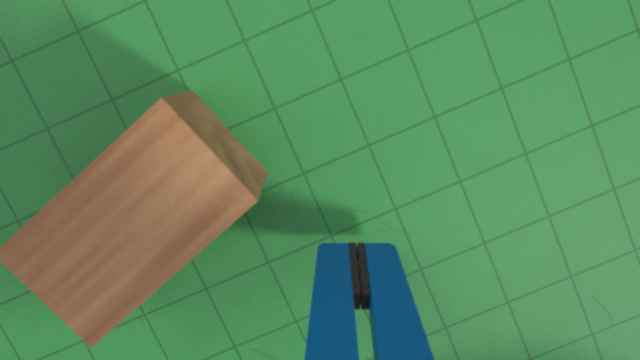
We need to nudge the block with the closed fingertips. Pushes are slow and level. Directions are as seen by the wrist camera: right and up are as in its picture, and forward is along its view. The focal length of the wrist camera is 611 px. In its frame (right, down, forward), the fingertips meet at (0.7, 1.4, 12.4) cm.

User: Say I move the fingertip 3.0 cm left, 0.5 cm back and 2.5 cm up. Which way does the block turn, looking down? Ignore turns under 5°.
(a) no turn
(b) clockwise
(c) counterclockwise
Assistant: c

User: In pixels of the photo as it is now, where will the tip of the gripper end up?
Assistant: (204, 125)

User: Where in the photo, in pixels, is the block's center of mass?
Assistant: (146, 208)

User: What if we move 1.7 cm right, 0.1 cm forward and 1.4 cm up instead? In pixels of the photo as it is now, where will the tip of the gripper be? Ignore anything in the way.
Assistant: (436, 180)
